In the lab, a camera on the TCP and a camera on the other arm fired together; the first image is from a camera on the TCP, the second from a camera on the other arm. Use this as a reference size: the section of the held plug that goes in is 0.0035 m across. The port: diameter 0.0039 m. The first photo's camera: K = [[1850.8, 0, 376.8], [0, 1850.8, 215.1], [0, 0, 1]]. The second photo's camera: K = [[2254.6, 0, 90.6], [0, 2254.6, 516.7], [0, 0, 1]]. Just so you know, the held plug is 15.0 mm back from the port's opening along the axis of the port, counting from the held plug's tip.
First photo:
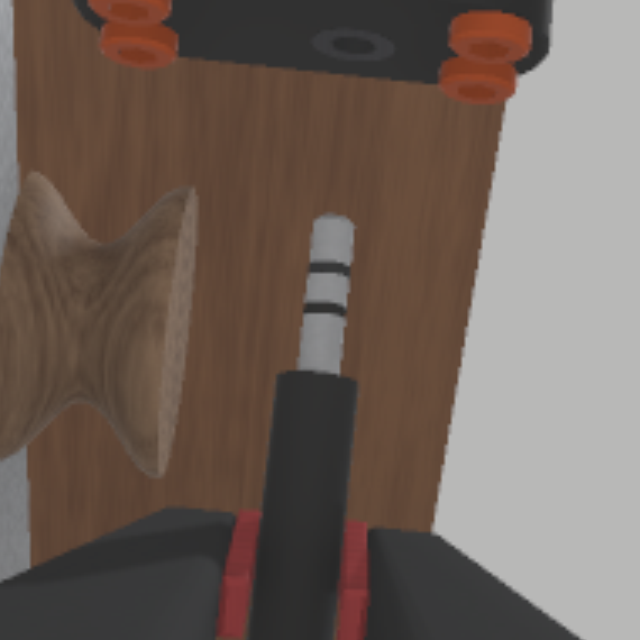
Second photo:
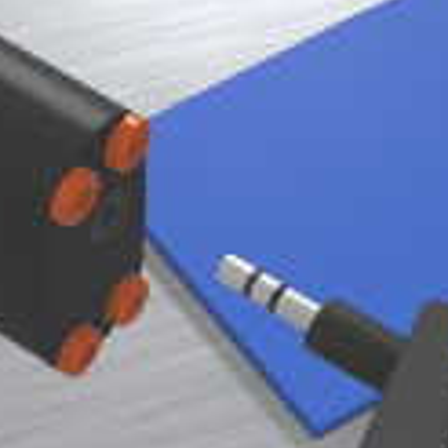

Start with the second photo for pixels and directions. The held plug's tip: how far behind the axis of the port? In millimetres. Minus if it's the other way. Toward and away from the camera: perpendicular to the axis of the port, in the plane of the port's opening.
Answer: 1.3
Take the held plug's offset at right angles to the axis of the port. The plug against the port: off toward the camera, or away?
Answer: away
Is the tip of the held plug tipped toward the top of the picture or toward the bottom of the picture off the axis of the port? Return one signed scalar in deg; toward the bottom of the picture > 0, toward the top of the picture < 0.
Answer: 0
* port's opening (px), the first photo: (353, 45)
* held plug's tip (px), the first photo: (334, 218)
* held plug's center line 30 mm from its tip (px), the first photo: (296, 575)
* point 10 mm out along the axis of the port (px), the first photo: (341, 154)
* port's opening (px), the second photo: (108, 216)
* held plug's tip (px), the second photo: (222, 265)
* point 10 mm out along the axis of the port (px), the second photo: (175, 257)
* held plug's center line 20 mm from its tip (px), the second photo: (364, 348)
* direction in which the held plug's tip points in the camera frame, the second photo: [-0.79, -0.51, 0.33]
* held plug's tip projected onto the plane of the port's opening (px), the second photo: (119, 204)
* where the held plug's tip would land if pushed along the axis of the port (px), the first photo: (352, 54)
